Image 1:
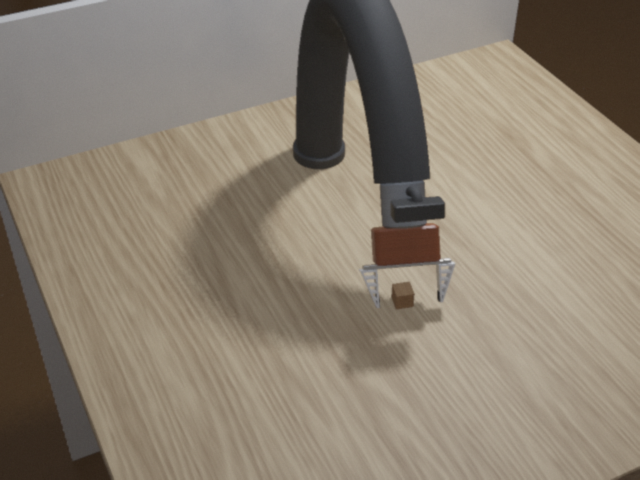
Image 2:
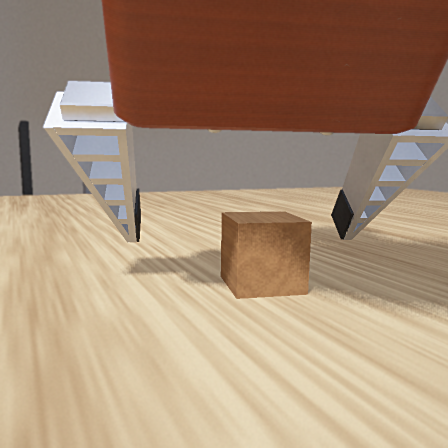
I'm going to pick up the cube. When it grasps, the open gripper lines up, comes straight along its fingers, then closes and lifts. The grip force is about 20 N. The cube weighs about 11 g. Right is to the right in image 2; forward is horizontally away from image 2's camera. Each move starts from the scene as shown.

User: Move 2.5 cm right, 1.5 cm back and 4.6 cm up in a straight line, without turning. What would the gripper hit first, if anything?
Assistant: Nothing

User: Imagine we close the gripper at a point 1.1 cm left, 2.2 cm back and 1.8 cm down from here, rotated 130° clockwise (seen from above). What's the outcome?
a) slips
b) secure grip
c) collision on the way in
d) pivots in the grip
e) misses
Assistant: c

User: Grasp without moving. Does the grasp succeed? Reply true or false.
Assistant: true

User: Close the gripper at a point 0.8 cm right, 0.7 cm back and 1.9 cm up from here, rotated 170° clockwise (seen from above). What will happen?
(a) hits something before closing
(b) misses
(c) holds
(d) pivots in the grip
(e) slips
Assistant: b

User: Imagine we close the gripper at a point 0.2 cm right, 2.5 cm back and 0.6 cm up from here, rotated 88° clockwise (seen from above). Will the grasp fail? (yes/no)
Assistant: no

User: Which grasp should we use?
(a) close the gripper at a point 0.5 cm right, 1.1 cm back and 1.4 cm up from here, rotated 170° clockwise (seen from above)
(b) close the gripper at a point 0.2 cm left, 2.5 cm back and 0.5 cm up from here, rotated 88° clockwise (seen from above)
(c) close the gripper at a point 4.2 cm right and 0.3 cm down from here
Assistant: (b)
